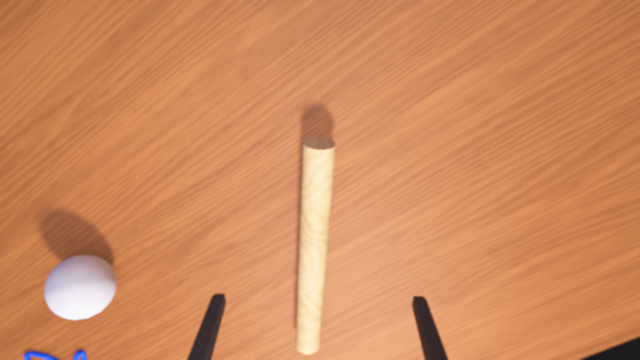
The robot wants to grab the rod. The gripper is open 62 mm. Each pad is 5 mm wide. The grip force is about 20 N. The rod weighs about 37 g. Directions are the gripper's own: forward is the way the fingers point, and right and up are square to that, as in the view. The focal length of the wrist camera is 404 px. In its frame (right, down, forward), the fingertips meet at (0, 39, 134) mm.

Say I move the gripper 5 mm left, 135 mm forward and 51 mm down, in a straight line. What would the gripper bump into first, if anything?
Nothing

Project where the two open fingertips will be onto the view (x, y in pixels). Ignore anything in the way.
(267, 206) and (357, 207)

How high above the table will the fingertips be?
9 mm
